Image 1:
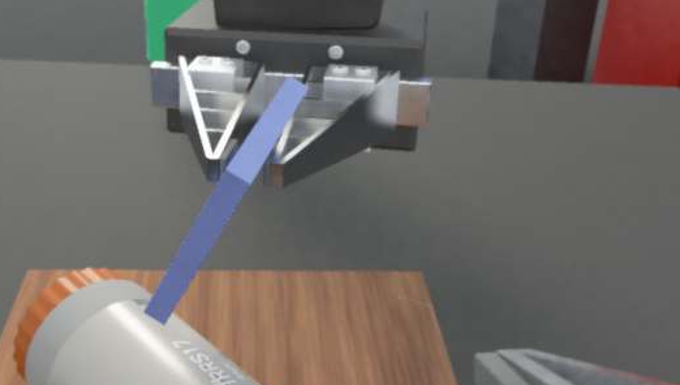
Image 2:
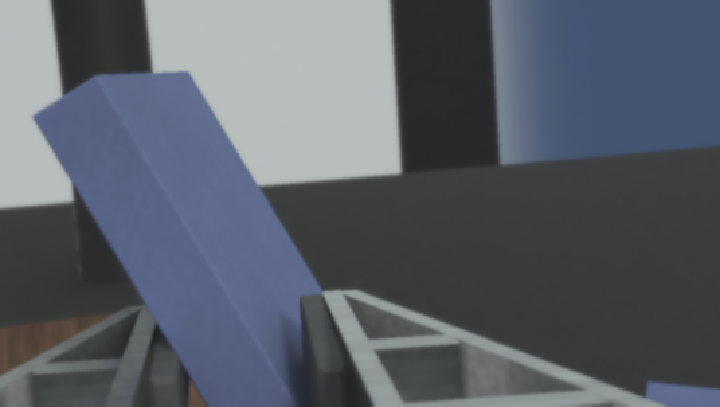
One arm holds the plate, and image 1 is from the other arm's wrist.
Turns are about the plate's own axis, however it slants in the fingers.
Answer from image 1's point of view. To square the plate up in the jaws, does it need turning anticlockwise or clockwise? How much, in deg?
27.3 degrees anticlockwise
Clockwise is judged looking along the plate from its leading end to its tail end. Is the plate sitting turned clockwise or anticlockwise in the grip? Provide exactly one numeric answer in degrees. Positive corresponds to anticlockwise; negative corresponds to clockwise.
-27.3
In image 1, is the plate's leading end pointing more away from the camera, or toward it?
Toward
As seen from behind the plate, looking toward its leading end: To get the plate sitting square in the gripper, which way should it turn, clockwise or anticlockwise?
Clockwise
